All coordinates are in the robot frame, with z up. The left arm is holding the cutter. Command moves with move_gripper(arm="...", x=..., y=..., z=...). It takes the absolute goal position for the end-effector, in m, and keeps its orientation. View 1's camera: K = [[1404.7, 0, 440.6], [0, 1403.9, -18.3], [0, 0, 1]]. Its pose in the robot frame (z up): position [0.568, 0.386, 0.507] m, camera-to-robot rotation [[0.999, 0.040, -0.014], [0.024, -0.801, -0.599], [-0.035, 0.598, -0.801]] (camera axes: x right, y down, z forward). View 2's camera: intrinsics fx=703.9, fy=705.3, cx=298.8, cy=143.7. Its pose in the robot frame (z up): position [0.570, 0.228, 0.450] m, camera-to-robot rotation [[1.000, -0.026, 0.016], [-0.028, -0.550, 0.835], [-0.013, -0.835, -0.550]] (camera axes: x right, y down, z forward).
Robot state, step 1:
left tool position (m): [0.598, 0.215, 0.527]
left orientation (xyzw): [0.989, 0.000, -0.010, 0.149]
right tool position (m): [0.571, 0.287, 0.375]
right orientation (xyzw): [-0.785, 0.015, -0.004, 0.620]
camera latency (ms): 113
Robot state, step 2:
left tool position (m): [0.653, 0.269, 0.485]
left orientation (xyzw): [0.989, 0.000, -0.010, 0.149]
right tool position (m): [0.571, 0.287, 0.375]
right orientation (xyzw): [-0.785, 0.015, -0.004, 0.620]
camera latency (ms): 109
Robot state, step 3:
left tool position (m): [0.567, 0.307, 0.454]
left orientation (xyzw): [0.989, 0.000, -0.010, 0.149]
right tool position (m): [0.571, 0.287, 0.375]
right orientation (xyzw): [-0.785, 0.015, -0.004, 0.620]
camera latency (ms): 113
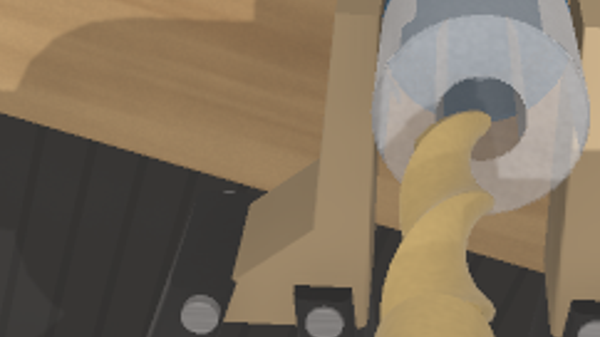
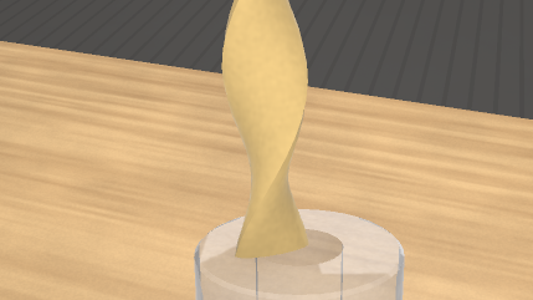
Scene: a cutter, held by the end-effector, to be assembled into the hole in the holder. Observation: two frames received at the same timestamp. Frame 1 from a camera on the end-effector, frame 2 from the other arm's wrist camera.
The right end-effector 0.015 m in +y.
move_gripper(arm="right", x=0.571, y=0.302, z=0.375)

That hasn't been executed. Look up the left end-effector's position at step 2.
[0.653, 0.269, 0.485]

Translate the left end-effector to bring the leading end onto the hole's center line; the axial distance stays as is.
move_gripper(arm="left", x=0.570, y=0.309, z=0.453)
